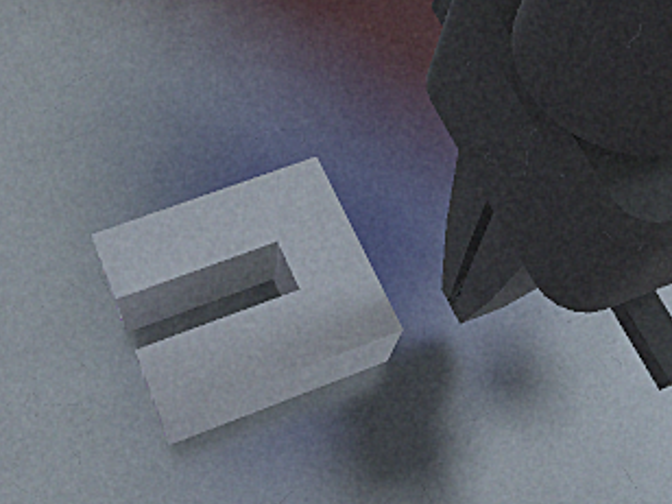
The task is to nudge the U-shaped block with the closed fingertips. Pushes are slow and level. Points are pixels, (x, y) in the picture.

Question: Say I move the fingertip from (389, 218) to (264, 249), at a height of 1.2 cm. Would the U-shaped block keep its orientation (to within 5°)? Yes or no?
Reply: No
